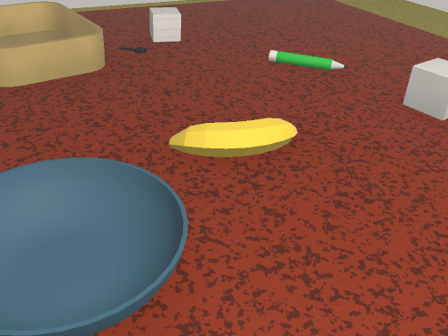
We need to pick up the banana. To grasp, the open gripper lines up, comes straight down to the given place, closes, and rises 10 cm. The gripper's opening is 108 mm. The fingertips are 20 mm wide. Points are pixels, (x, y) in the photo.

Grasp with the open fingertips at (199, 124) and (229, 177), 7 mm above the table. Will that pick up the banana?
Yes
